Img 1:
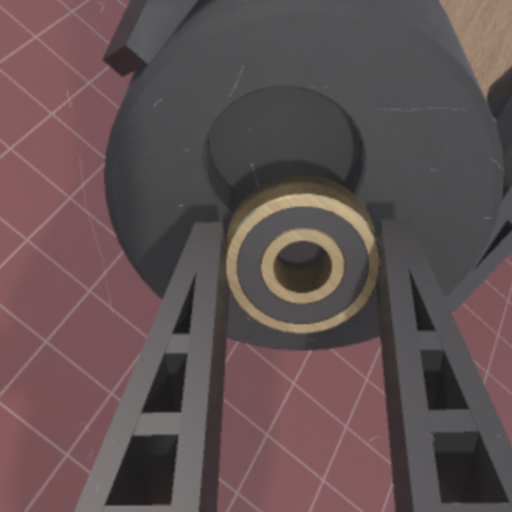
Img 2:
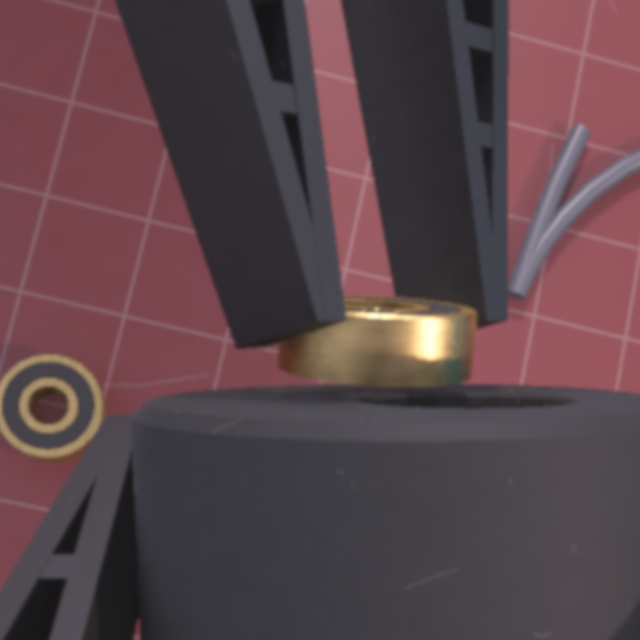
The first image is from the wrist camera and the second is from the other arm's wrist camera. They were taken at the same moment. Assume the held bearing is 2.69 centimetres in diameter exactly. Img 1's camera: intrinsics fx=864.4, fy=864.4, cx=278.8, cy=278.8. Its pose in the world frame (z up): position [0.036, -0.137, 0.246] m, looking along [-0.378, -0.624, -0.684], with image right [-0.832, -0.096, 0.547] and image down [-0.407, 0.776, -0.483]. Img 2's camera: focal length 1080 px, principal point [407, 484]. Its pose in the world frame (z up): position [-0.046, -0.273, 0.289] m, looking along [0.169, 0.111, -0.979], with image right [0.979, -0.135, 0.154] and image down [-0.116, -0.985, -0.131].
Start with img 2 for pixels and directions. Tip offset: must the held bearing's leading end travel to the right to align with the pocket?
Yes

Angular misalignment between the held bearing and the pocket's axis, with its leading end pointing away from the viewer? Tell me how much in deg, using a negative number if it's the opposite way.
+6.1

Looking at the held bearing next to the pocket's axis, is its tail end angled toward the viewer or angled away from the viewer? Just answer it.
Toward

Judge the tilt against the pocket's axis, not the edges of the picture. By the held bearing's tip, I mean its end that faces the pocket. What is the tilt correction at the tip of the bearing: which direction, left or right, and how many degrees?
Right, 3.7°

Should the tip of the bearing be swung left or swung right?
It should be swung right.

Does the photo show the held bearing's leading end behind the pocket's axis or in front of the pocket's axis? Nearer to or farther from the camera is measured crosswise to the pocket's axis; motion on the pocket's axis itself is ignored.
Behind

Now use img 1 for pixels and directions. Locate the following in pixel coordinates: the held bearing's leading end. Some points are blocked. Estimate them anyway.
[300, 244]

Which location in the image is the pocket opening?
[284, 163]

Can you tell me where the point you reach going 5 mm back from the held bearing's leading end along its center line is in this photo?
[301, 257]

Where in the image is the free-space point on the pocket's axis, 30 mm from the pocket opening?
[282, 258]

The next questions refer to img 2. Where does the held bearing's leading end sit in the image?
[375, 369]

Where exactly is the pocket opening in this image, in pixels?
[467, 399]

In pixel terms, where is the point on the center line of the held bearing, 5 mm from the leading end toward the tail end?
[377, 333]

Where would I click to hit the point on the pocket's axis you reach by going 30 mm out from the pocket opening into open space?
[469, 163]

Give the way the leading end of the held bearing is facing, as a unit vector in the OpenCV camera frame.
[-0.06, 0.96, 0.26]

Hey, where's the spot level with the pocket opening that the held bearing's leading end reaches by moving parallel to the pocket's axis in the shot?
[375, 395]

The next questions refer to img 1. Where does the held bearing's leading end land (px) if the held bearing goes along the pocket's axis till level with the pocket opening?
[300, 234]
